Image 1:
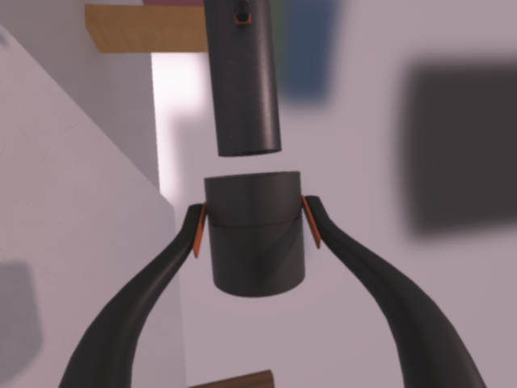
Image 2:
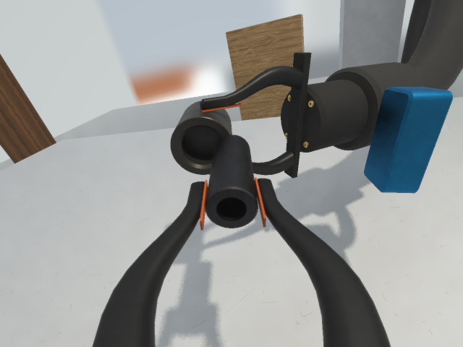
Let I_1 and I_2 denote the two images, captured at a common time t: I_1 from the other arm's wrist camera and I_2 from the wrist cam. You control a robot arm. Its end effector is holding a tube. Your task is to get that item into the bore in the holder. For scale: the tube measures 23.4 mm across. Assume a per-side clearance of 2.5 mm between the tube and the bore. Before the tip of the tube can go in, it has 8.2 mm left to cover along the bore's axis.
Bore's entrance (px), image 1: (252, 174)
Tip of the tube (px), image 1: (250, 153)
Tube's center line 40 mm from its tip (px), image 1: (240, 40)
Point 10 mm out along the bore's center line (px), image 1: (250, 151)
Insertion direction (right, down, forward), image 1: [0.07, 0.99, 0.11]
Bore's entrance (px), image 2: (201, 147)
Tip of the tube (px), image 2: (232, 151)
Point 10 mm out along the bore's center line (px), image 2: (200, 154)
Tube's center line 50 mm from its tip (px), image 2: (231, 197)
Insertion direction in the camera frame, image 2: [-0.02, -0.50, 0.86]
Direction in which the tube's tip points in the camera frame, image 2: [0.01, -0.52, 0.86]
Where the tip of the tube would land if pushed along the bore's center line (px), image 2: (231, 146)
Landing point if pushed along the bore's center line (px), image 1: (251, 175)
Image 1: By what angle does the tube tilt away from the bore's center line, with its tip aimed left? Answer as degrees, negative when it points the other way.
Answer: -1
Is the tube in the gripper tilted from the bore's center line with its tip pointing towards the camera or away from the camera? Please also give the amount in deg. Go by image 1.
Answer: Towards, 2°
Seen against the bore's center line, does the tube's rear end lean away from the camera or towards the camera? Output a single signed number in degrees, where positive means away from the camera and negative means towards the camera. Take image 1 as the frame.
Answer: +2
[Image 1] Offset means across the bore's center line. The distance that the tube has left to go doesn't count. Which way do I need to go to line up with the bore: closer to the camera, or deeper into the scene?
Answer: Deeper into the scene.
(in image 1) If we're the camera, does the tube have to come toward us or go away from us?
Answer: away from us
